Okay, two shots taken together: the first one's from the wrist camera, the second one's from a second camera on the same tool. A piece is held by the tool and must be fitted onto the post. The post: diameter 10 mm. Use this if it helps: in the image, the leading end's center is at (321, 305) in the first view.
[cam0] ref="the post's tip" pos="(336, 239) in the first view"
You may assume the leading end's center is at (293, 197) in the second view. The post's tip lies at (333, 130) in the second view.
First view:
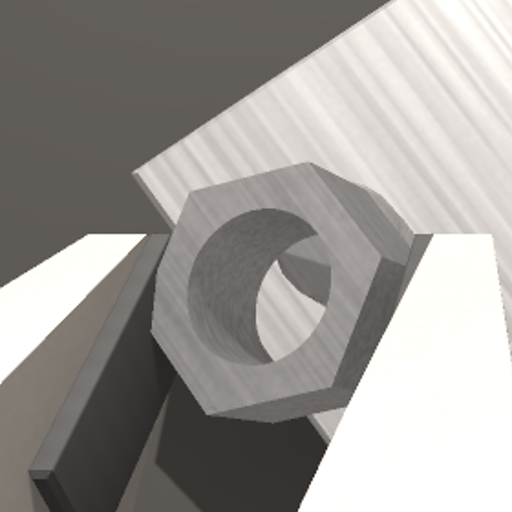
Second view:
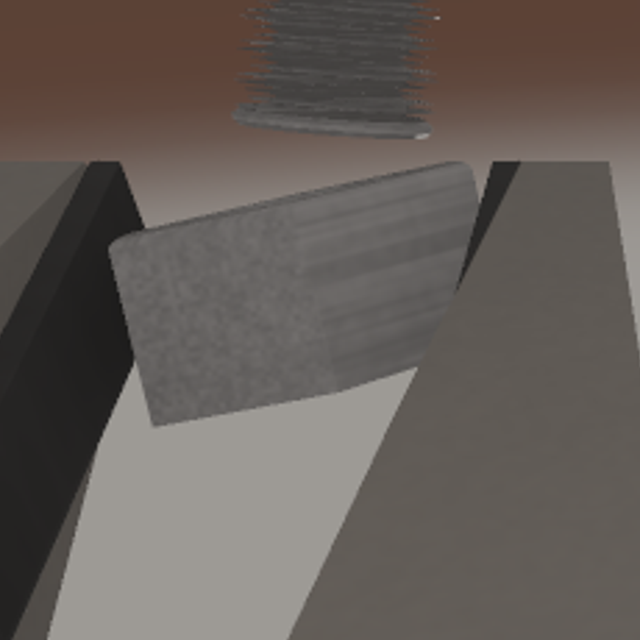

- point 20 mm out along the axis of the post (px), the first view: (271, 184)
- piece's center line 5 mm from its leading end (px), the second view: (318, 299)
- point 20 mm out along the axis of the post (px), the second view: (300, 522)
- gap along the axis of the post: 3.0 mm
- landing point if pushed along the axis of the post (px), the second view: (299, 134)
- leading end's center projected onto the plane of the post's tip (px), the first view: (330, 310)
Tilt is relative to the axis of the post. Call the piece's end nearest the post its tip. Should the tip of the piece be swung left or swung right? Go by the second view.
It should be swung right.
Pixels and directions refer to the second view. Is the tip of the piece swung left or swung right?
It's swung left.
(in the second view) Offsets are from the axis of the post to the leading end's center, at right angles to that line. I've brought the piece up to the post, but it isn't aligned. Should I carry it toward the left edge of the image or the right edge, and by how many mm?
The right edge, 1.6 mm
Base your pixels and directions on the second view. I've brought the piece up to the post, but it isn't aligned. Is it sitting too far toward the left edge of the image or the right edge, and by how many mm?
The left edge, 1.6 mm
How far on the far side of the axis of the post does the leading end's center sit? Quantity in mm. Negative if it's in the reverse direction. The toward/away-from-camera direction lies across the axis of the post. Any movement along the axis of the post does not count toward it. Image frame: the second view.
-5.3
